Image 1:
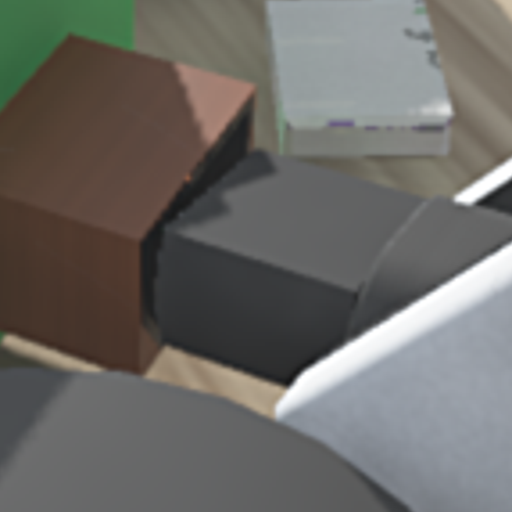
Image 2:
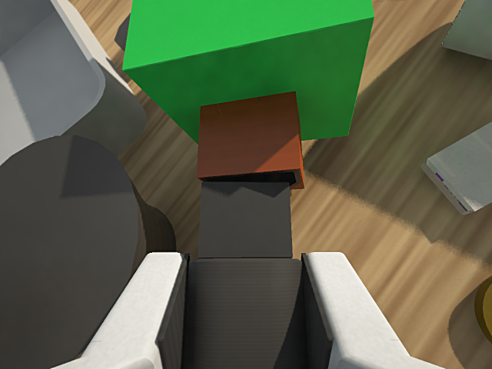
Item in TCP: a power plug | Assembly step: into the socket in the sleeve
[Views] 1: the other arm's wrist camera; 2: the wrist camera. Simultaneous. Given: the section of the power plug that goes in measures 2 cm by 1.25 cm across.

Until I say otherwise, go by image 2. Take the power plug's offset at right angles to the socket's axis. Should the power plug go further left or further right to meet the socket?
right
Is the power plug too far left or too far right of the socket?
left
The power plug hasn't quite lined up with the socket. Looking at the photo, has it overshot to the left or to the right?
It has overshot to the left.
